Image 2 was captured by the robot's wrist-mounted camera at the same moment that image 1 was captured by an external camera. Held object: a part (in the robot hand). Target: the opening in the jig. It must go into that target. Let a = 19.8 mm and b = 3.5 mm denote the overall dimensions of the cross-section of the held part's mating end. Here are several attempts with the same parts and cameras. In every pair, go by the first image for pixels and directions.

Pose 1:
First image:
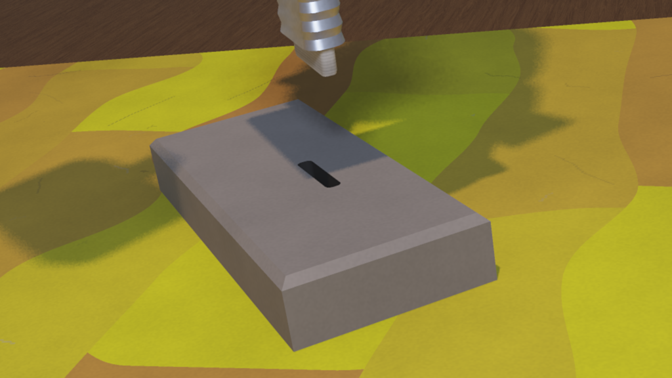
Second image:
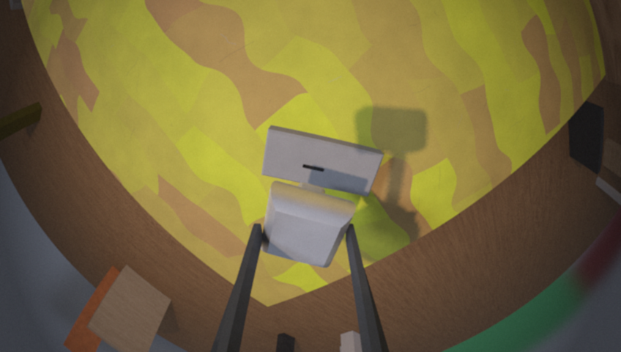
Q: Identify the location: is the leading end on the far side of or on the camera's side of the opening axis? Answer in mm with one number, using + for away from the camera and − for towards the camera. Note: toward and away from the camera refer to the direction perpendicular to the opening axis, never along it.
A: 1.5
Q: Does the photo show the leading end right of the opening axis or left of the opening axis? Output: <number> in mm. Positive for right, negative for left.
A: 3.7
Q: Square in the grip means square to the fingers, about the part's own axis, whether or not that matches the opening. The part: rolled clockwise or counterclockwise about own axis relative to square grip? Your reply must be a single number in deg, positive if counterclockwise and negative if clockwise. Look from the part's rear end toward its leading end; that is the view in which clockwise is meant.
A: -14
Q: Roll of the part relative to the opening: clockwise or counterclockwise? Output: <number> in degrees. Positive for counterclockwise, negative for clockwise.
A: -2
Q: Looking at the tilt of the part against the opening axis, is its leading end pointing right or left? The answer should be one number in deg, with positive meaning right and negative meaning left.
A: -1
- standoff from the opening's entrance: 25.6 mm

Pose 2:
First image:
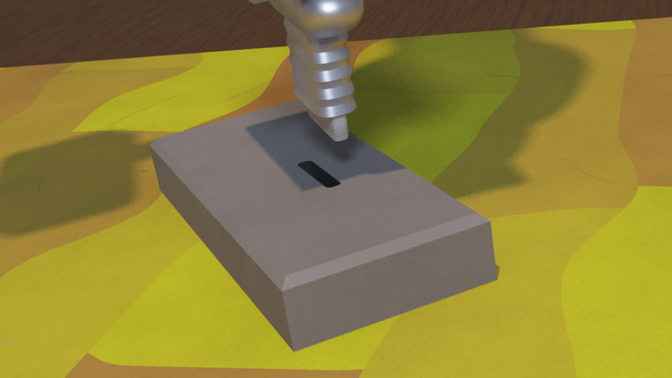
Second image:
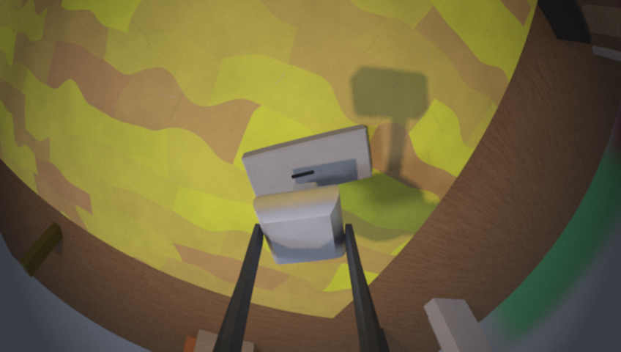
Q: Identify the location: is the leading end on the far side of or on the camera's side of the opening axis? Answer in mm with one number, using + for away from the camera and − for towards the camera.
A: 1.4
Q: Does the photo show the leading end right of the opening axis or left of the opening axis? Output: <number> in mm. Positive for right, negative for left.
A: 4.1
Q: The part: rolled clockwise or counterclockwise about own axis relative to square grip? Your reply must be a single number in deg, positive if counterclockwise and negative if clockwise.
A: 10
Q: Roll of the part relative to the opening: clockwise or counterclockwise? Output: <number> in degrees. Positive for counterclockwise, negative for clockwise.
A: -3
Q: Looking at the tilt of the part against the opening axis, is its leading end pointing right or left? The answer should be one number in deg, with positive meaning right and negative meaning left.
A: -2
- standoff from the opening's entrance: 10.6 mm

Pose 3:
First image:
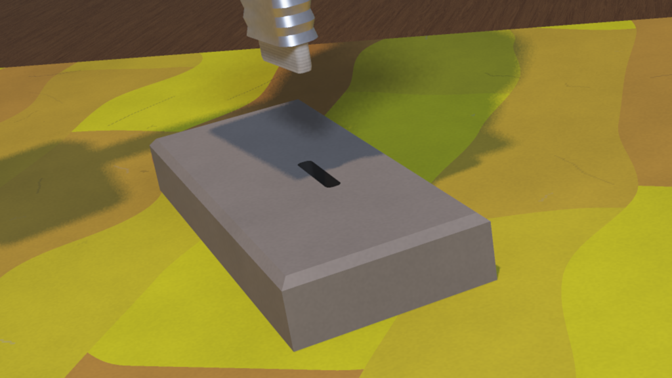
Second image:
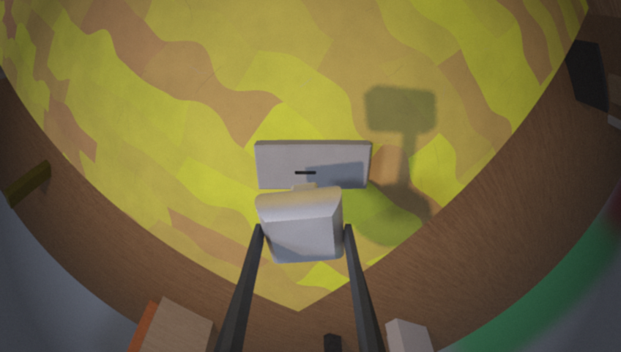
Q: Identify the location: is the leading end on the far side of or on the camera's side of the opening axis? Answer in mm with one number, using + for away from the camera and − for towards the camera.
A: -0.7
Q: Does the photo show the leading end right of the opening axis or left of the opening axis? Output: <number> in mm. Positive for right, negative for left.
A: -2.7
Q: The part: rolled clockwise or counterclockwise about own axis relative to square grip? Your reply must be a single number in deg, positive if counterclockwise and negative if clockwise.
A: 7
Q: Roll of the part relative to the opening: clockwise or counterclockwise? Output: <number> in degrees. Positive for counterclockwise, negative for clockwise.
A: 7
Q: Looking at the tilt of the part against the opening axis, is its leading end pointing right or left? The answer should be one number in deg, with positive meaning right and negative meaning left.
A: 0
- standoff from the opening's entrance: 27.2 mm

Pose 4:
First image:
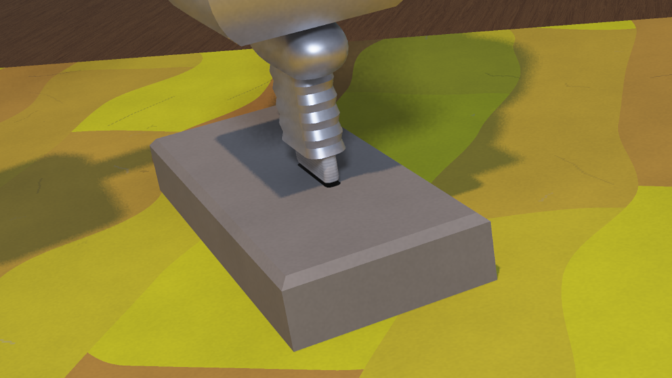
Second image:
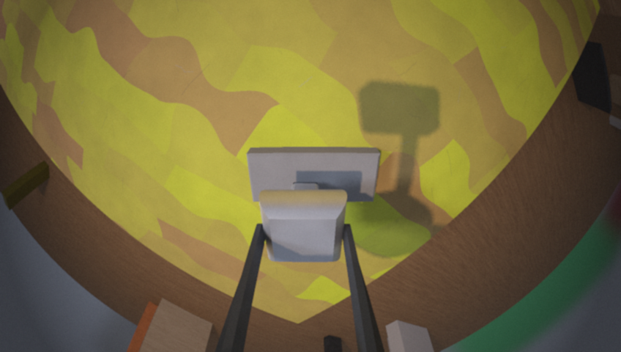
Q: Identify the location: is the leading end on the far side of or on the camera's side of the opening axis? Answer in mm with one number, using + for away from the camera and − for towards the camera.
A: 0.0
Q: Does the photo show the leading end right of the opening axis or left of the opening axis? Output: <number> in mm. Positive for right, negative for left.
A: 0.0
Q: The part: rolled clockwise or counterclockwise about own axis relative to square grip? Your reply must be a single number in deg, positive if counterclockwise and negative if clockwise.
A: 0
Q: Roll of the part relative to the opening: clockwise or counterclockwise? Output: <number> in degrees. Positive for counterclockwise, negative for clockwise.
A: 0
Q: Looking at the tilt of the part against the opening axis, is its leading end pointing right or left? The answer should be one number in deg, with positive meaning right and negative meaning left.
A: 0
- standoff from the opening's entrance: 0.9 mm

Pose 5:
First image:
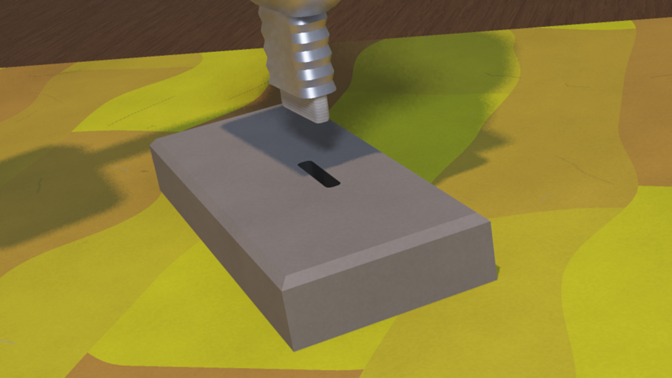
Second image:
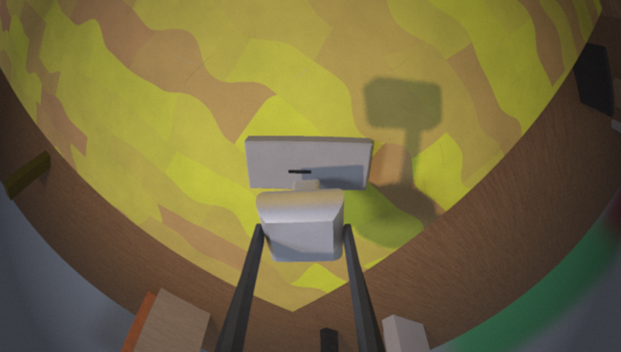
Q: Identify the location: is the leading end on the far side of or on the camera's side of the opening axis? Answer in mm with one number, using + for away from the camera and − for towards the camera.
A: 6.5
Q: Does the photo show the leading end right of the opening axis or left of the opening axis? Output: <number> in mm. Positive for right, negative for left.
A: -0.5
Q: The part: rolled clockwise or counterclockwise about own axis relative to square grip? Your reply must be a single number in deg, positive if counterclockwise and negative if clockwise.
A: 4
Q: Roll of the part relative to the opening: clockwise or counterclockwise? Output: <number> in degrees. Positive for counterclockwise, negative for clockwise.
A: 5
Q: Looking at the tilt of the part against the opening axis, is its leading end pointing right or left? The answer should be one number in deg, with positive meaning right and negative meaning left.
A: -2
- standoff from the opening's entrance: 13.0 mm

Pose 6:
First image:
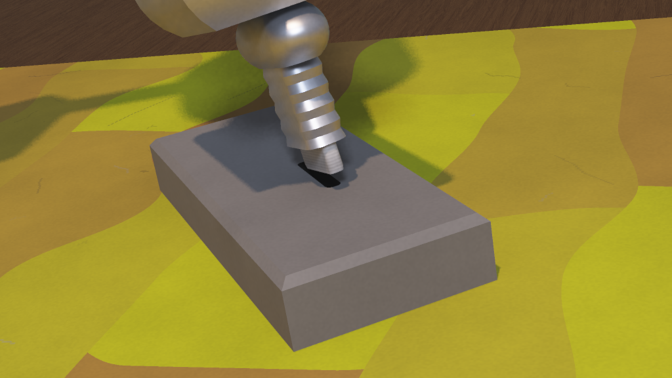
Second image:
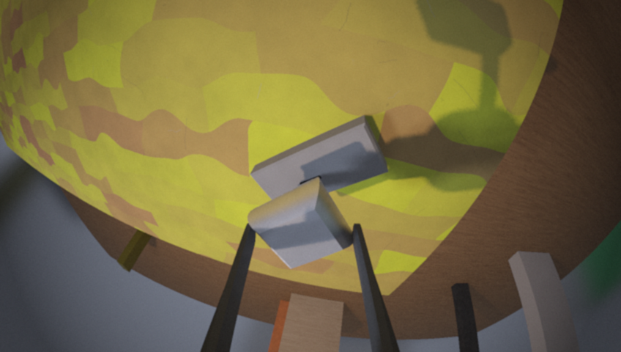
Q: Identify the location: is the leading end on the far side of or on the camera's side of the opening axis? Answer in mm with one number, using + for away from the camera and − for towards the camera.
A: -4.8
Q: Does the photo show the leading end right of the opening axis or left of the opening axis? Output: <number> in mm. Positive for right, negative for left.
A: 1.6
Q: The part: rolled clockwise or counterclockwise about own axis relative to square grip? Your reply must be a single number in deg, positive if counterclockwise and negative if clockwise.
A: 30
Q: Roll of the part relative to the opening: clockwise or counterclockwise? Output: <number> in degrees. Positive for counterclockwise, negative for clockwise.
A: -1
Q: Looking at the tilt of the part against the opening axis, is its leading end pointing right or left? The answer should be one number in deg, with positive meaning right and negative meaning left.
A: 9
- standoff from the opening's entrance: 2.8 mm
